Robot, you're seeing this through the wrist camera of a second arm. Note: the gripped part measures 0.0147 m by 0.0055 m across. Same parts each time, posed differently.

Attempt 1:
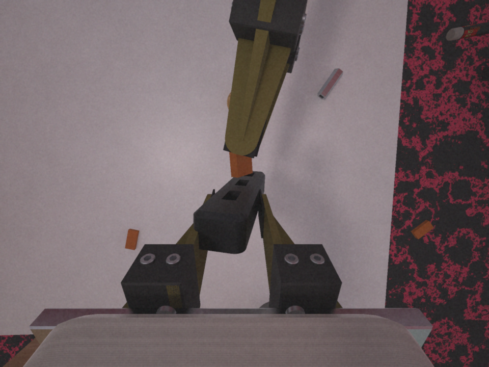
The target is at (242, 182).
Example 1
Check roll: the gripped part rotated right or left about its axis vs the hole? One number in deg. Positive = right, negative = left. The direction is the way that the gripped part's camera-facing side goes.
-28

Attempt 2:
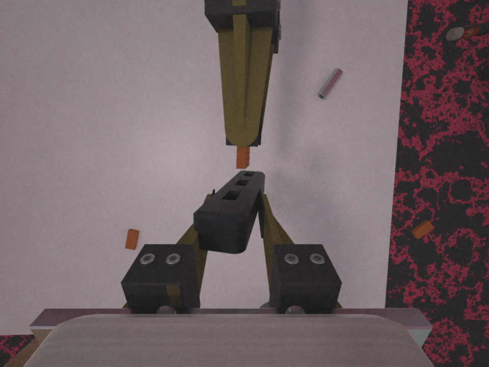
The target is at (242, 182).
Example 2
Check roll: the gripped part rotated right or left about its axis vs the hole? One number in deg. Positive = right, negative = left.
0

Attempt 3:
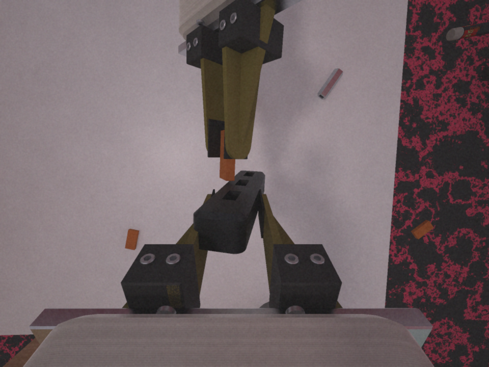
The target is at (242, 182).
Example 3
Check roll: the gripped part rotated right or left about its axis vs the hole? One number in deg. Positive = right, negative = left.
32

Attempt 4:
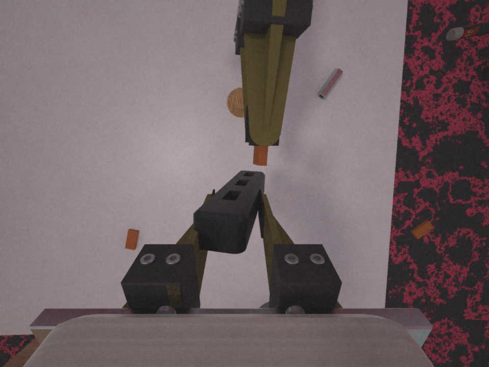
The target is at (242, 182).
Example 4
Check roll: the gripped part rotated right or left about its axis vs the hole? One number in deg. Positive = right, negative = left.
21

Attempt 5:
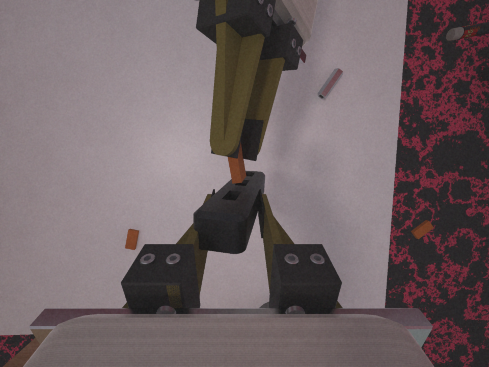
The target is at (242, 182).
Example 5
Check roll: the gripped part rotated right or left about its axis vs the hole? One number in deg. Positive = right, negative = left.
-1

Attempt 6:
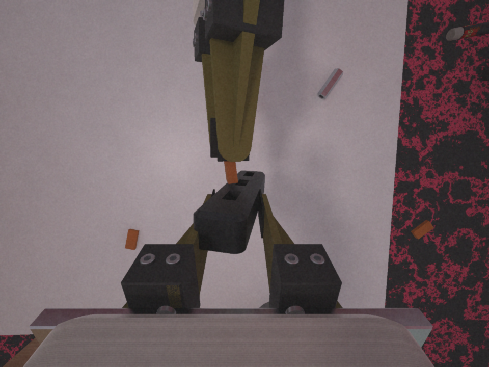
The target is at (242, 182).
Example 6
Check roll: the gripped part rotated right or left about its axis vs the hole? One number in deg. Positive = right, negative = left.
20

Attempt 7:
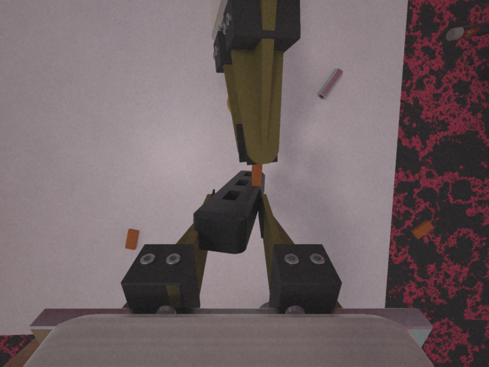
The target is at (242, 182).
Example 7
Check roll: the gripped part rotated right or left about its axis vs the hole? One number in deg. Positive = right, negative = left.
10
